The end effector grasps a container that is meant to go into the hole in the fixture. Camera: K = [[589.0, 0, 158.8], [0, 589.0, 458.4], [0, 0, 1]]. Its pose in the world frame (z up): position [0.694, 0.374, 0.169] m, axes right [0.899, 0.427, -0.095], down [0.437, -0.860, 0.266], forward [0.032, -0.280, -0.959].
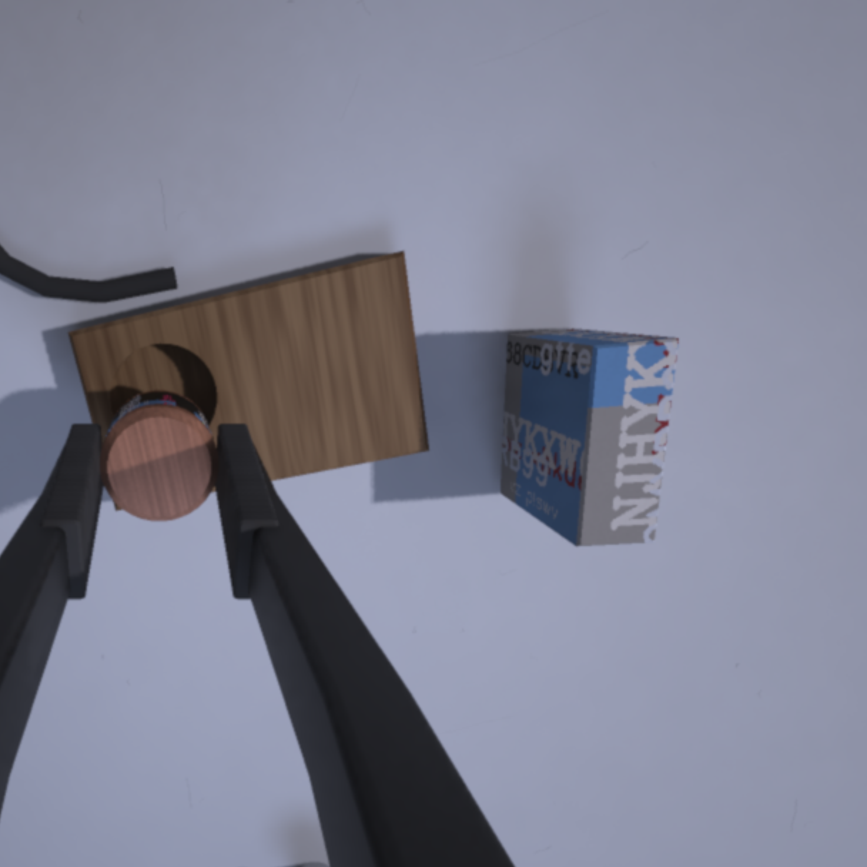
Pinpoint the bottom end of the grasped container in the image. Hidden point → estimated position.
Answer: (159, 439)

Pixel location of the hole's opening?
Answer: (163, 398)

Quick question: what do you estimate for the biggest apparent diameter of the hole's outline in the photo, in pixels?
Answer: 108 px

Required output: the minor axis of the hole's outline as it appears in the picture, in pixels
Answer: 106 px

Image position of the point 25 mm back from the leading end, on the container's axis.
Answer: (159, 464)

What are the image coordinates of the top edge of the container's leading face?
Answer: (159, 396)

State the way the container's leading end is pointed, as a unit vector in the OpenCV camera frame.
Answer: [0.00, -0.27, 0.96]

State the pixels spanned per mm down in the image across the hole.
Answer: 3.7

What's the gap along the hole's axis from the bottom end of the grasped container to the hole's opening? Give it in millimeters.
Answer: Unclear when looking along the axis: probably 0 to 10 mm. A side view would help.

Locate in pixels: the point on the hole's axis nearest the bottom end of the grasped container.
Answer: (162, 398)

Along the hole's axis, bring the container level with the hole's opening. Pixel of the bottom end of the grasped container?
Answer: (159, 437)

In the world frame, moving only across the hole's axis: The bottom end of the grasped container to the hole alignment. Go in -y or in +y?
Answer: +y

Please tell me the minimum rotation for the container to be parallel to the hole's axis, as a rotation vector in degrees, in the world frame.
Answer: [2, -5, 0]

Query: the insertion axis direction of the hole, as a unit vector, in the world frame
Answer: [0.00, 0.00, -1.00]

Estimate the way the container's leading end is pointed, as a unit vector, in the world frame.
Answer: [-0.09, -0.04, -1.00]

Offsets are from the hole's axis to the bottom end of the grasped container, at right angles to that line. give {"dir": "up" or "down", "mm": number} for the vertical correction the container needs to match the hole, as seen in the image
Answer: {"dir": "up", "mm": 11.1}

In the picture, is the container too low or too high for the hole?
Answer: It's too low in the picture.

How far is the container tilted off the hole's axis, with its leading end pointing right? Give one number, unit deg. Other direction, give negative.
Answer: -5

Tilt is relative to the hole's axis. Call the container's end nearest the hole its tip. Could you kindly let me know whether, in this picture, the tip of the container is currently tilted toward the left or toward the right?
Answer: The tip is tilted toward the left.
